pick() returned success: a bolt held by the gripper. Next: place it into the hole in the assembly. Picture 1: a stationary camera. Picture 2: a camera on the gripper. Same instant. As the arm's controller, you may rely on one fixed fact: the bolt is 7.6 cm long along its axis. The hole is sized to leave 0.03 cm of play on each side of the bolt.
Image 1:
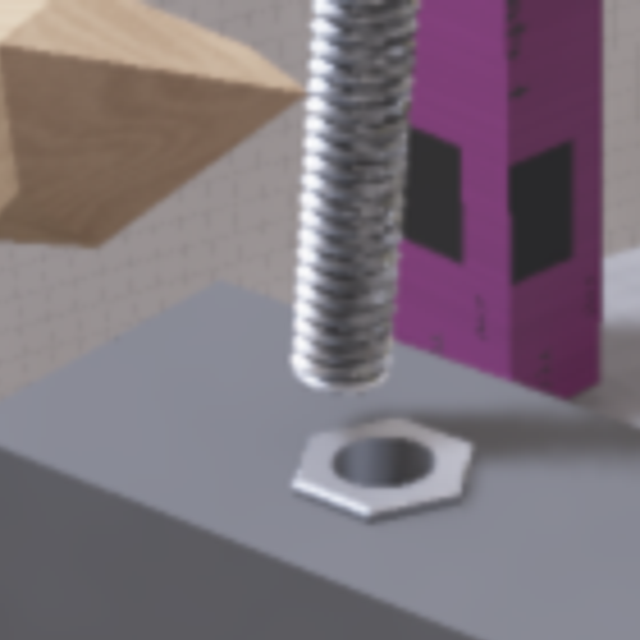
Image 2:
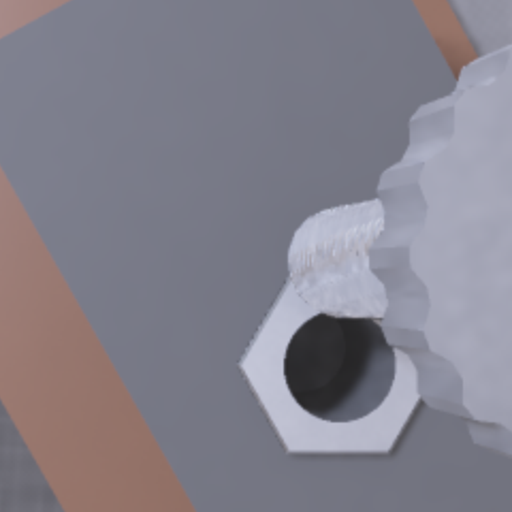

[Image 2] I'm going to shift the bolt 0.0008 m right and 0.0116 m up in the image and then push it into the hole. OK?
Not yet. That move goes the wrong way. Swing the bolt's back end 7.0° left, pivoting on its tip. Shift the bolt 0.0008 m right and 0.0116 m down in the image. Then slide it straight in.
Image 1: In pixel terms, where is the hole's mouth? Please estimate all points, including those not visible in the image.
(383, 462)
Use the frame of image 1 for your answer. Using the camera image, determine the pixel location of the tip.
(340, 374)
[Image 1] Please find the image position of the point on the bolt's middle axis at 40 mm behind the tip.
(364, 42)
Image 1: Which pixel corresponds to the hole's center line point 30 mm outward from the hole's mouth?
(373, 223)
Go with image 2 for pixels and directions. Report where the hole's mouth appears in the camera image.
(339, 366)
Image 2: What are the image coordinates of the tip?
(339, 261)
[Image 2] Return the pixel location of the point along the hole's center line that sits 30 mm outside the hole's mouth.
(378, 384)
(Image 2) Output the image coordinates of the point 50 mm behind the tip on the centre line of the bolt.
(495, 255)
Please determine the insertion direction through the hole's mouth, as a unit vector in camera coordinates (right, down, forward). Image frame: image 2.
[-0.08, 0.00, 1.00]
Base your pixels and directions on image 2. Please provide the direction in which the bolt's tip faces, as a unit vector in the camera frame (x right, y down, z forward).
[-0.20, 0.00, 0.98]
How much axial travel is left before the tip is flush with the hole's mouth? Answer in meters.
0.0061 m
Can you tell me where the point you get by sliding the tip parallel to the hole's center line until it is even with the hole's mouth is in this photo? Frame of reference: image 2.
(332, 262)
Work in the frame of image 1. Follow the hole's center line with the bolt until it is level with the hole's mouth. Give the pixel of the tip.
(342, 420)
